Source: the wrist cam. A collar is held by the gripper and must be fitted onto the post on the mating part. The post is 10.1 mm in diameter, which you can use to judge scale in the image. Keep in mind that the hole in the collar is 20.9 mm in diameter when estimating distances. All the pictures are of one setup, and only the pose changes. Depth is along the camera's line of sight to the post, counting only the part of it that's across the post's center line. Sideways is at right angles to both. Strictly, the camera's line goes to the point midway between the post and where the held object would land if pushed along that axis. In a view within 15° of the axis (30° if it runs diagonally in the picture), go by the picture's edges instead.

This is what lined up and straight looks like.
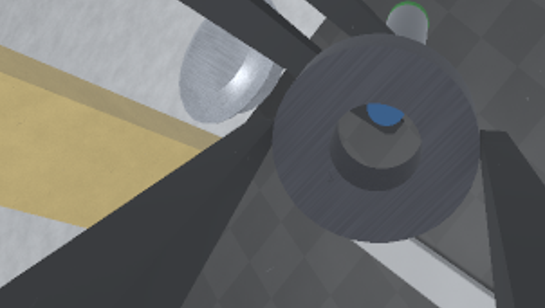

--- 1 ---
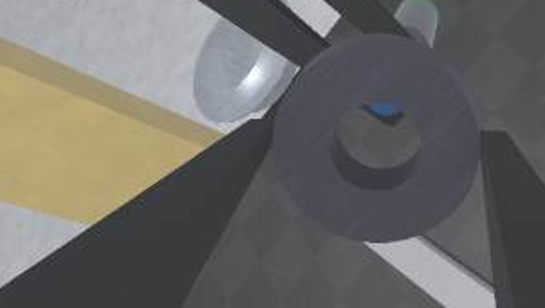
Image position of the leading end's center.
(380, 128)
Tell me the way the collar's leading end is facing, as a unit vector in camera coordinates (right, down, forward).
[0.04, -0.28, 0.96]

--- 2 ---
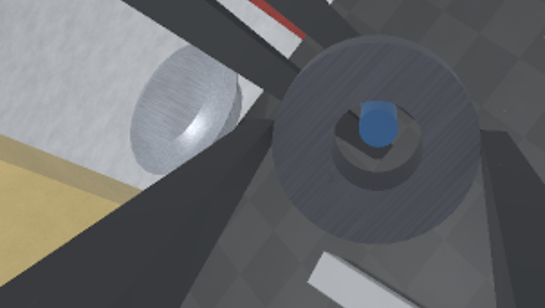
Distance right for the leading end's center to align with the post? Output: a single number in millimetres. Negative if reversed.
+0.1
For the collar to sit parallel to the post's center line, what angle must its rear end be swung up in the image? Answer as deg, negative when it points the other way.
0
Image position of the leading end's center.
(377, 130)
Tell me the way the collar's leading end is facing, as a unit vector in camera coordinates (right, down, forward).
[-0.04, -0.21, 0.98]
